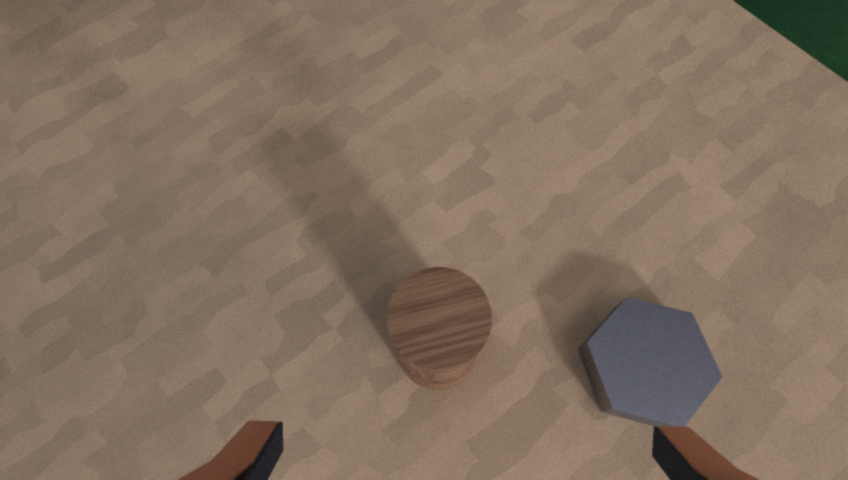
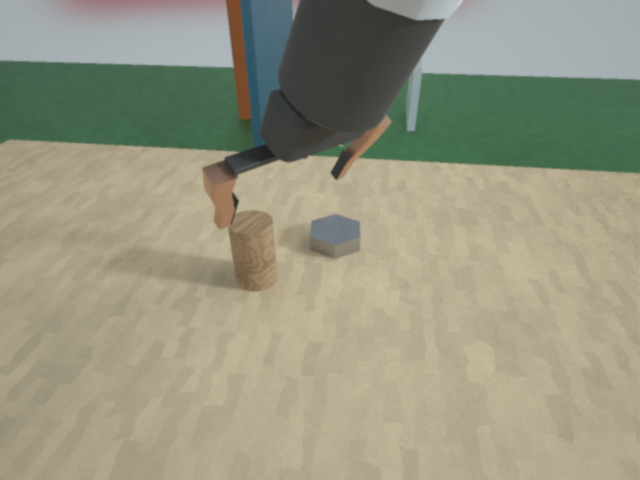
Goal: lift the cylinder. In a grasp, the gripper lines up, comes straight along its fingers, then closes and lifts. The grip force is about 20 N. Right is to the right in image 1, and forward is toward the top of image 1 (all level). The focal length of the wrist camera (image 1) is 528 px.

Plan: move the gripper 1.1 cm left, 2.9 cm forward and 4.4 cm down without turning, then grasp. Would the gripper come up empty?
Yes

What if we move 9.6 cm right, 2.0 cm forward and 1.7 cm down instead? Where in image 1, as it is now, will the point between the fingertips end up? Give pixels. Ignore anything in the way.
(748, 376)

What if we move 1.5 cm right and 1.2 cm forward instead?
(514, 397)
